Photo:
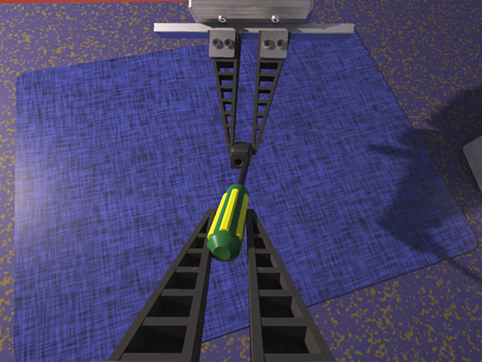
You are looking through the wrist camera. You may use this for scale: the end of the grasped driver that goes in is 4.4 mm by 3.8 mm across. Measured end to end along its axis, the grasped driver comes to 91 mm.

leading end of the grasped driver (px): (245, 164)
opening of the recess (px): (238, 162)
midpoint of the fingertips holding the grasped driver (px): (231, 214)
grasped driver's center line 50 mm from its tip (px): (236, 198)
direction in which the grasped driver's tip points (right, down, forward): [0.10, -0.37, 0.92]
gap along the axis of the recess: 2 mm
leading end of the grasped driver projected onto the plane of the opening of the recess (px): (246, 163)
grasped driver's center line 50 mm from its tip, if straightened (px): (232, 207)

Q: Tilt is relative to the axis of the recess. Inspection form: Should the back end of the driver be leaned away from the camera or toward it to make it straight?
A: The back end should be leaned 6.0° away from the camera.

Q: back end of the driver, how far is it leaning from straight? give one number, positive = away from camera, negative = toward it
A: -6.0°

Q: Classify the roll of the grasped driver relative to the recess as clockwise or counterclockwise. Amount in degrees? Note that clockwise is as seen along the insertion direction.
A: Can't tell exactly from this view: probably between 4.0° counterclockwise and 42.0° counterclockwise. I'd look again from closer, or from another side.
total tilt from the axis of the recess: 6.0°
